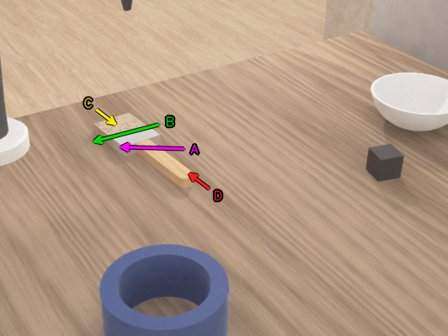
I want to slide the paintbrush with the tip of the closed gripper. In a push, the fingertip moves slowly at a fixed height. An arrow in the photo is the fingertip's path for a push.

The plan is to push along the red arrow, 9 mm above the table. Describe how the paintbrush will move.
It slides along with almost no turn.
